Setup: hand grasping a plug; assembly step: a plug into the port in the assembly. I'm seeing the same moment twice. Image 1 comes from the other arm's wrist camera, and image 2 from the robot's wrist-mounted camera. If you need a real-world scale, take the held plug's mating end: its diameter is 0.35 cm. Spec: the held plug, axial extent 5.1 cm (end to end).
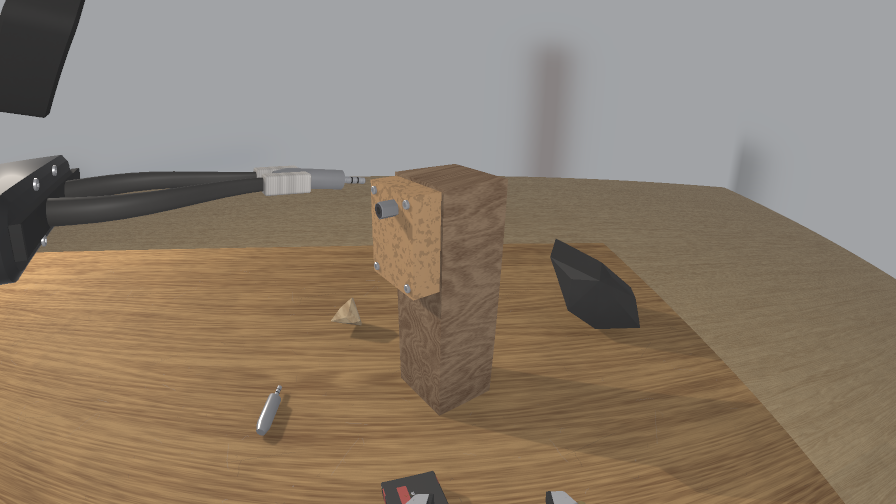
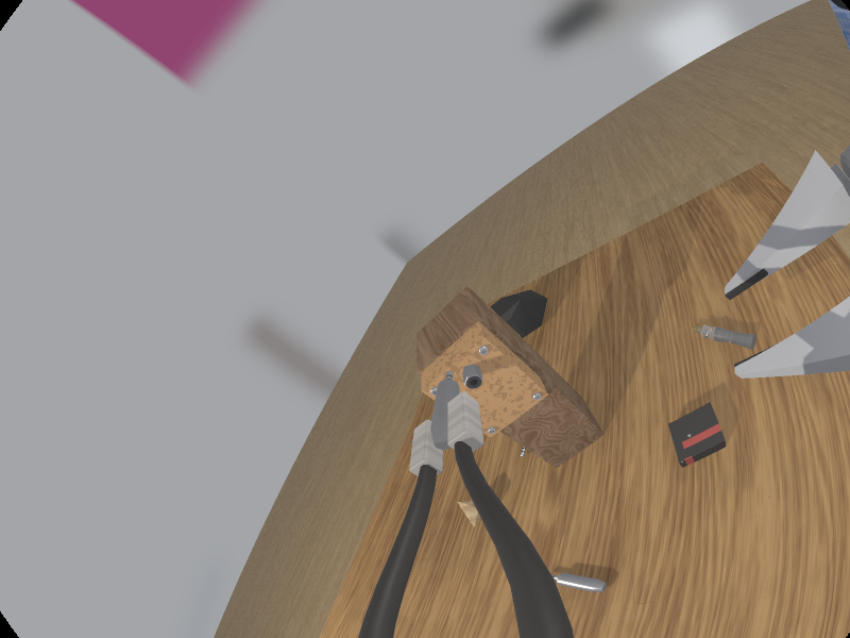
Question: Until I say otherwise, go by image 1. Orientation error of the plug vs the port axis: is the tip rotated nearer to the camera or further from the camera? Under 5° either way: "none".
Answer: none
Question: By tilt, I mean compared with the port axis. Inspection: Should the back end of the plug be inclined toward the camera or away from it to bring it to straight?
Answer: The back end should be inclined 3° away from the camera.
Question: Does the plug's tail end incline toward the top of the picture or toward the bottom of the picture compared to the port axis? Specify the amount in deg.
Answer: 10° up
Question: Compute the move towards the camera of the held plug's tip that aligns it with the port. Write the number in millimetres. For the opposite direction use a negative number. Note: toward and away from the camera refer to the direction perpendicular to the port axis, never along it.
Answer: -4.4
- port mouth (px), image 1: (378, 210)
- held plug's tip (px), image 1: (364, 180)
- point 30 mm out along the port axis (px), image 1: (328, 220)
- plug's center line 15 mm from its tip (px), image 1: (339, 179)
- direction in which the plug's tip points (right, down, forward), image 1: [0.78, -0.05, 0.63]
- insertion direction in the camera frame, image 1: [0.80, -0.22, 0.56]
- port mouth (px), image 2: (473, 382)
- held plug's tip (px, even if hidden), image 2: (449, 373)
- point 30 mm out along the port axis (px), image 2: (482, 422)
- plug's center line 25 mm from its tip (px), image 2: (446, 402)
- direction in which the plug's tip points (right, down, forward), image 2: [0.09, -0.34, 0.94]
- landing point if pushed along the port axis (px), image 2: (448, 365)
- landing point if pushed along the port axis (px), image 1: (376, 178)
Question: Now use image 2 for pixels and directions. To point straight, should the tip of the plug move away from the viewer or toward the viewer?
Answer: toward
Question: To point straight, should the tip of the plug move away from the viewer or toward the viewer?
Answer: toward
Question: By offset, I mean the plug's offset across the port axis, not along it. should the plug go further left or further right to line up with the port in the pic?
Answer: further right
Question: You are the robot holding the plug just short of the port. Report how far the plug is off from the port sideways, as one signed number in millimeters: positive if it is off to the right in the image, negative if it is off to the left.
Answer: -11.3 mm
